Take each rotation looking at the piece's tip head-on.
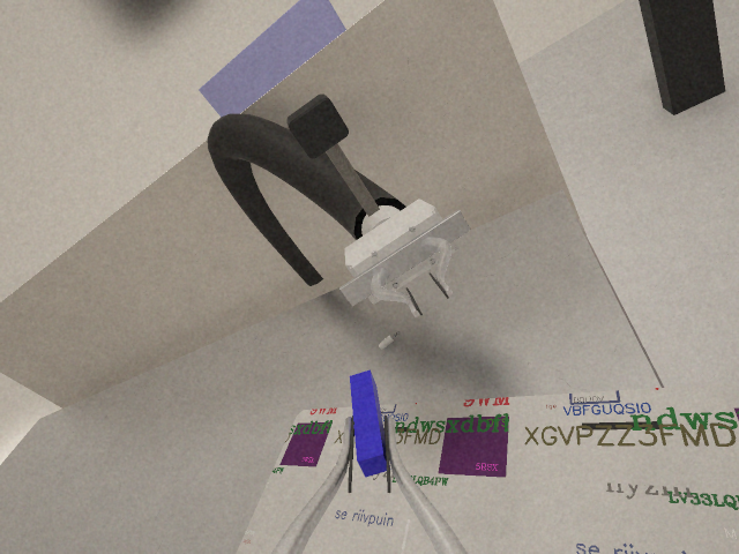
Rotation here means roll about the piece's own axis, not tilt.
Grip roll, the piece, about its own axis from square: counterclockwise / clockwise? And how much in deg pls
17° clockwise
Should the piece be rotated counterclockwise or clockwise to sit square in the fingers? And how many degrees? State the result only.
17° counterclockwise
